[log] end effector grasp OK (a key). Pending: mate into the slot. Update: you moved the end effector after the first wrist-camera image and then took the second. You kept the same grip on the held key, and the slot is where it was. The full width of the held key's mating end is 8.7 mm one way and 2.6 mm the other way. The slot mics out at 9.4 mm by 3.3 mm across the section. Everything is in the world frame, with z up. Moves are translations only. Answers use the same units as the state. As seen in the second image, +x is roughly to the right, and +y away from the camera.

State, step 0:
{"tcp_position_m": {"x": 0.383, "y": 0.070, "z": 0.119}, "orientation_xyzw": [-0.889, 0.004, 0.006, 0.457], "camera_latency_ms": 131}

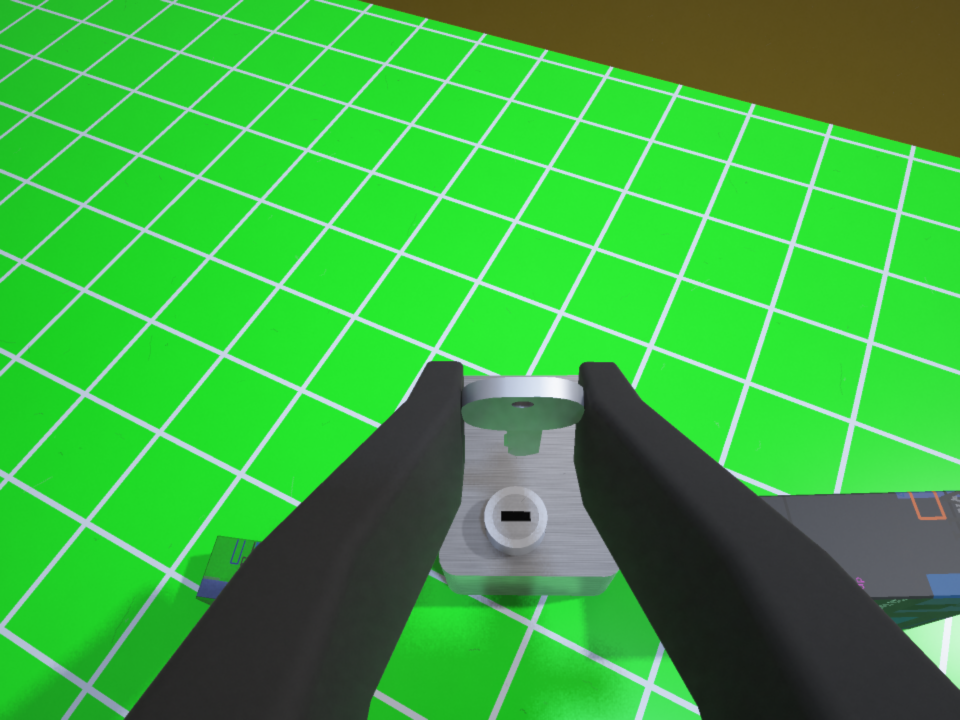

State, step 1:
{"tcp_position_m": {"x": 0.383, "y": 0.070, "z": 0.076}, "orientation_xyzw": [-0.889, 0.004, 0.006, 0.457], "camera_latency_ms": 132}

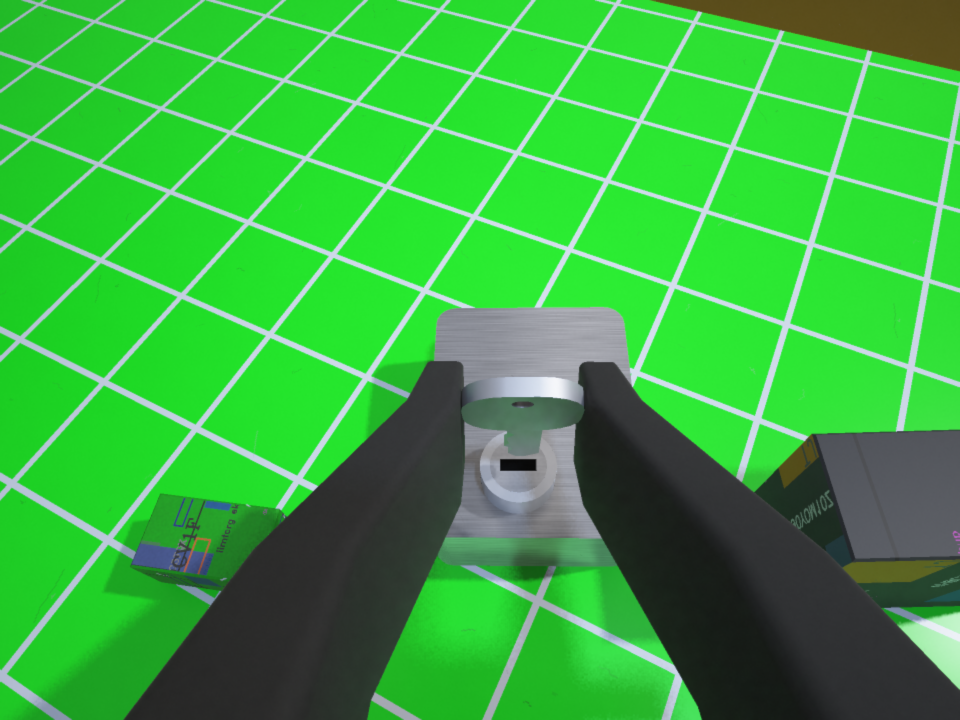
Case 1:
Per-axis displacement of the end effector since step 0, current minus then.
{"x": 0.000, "y": 0.000, "z": -0.043}
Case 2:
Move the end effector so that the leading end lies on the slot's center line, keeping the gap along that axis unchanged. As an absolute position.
{"x": 0.383, "y": 0.070, "z": 0.076}
